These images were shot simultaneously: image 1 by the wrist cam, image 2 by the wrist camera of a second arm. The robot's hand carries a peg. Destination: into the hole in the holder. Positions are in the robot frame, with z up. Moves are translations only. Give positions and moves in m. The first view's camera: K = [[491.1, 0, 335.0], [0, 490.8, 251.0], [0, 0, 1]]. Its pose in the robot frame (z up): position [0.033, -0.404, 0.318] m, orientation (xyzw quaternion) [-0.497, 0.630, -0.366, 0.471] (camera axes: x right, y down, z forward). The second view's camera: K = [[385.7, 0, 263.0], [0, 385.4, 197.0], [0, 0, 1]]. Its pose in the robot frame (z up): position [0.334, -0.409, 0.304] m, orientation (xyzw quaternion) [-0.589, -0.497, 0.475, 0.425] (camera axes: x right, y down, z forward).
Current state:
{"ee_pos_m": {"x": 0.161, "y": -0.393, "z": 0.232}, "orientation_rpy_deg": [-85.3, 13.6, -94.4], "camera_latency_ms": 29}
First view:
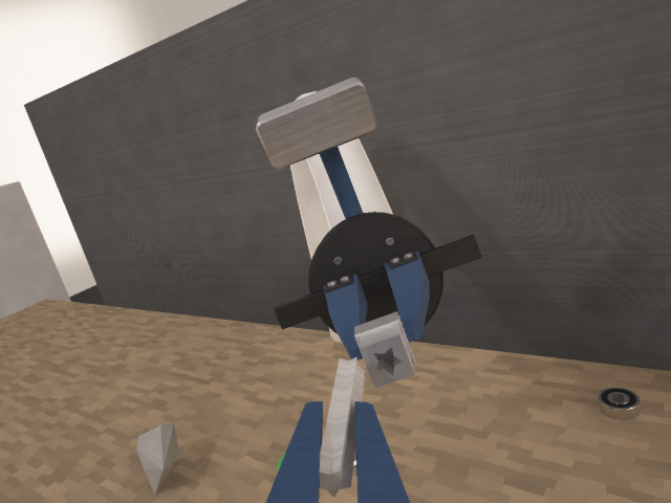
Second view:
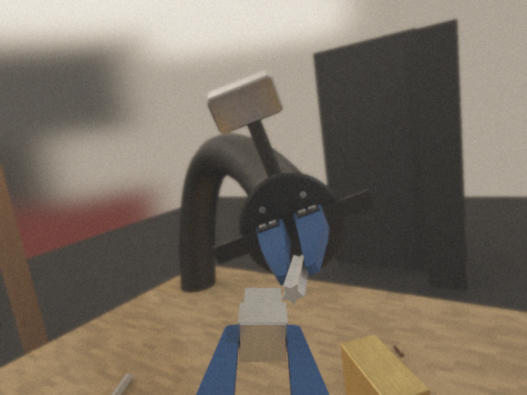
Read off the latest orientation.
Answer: [-85.3, 13.6, -94.4]
